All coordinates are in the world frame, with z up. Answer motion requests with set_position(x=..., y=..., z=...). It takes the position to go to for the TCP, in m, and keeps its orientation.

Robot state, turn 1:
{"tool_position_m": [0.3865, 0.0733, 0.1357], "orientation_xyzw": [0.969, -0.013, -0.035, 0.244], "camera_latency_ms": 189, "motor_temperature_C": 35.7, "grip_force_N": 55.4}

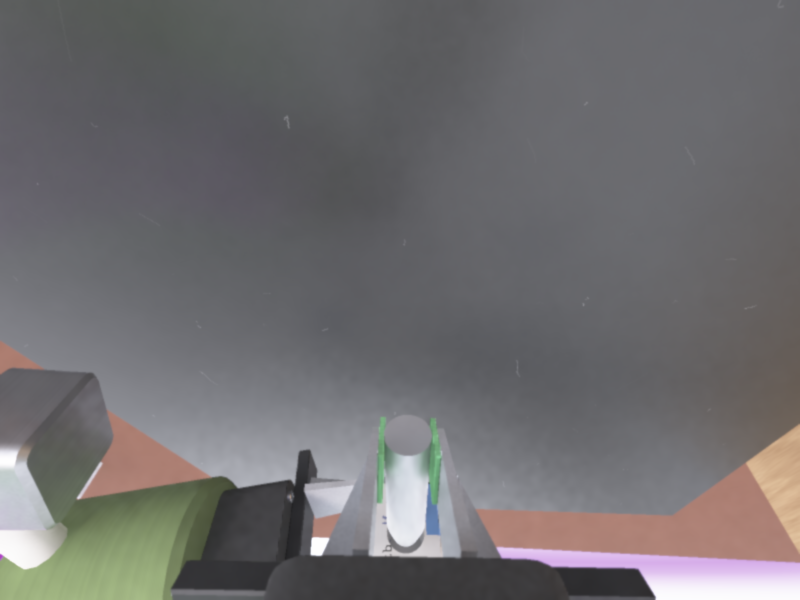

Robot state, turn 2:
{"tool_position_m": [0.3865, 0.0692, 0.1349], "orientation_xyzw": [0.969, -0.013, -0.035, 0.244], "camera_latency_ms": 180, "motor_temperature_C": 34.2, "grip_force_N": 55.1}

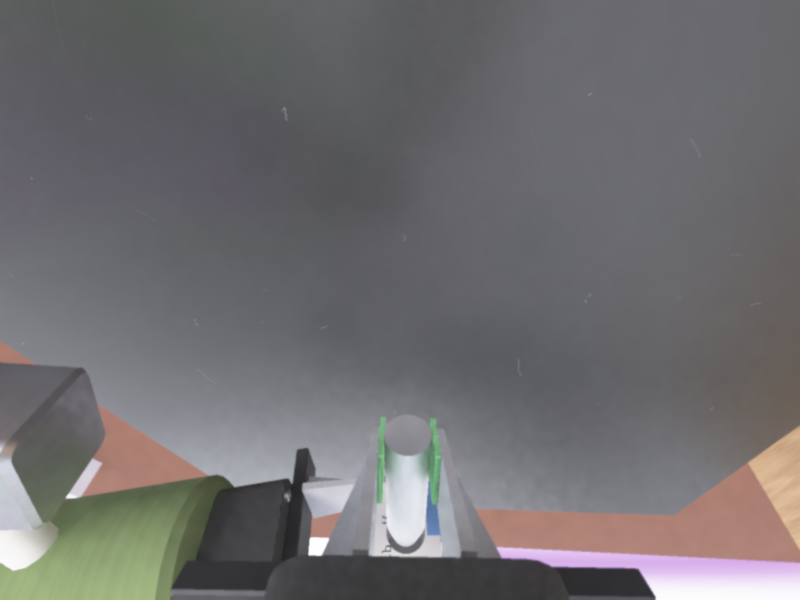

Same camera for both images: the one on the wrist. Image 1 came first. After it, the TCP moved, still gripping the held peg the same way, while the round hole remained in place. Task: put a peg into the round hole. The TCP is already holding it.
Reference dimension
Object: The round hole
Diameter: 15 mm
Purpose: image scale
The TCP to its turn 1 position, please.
set_position(x=0.3865, y=0.0733, z=0.1357)
